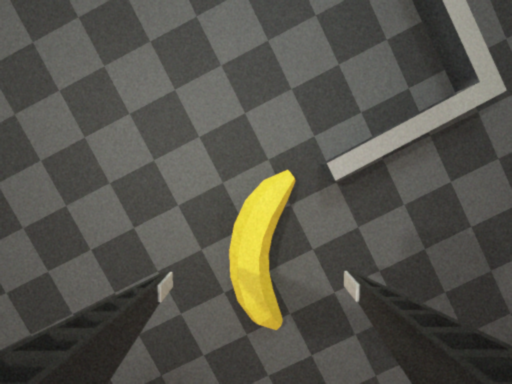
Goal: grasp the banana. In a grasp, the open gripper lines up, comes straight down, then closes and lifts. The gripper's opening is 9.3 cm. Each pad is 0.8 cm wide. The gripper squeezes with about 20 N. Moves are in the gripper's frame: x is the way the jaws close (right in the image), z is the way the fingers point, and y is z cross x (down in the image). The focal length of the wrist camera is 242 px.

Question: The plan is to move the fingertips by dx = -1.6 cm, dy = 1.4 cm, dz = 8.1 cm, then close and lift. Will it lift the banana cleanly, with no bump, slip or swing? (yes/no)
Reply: yes
